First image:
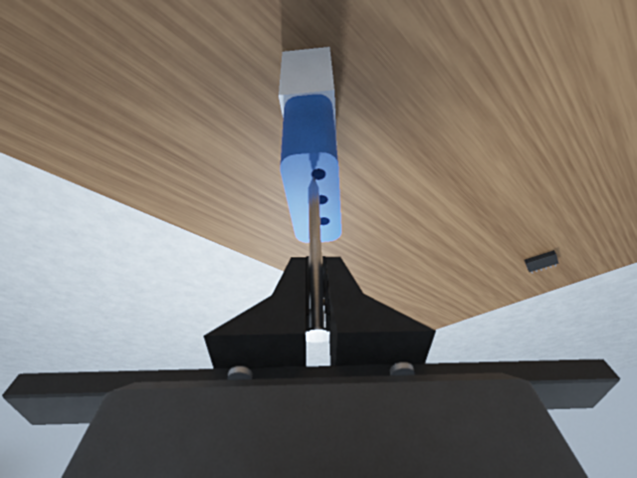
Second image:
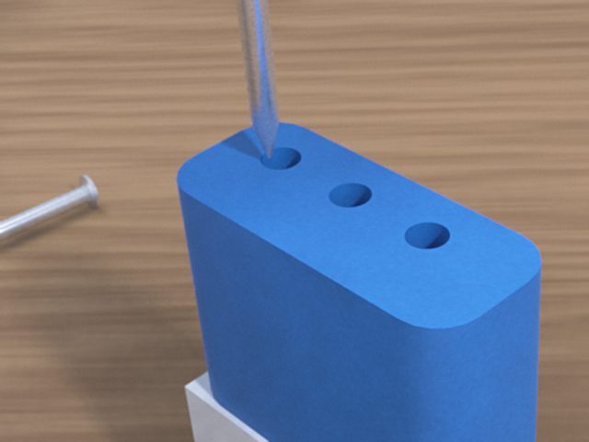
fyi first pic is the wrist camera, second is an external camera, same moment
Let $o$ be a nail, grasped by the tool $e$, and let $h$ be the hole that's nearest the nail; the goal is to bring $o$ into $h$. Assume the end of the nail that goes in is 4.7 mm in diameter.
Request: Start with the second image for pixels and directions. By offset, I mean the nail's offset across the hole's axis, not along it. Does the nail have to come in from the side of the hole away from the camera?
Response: No

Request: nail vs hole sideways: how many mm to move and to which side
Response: 1.8 mm, right

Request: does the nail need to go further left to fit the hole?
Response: no
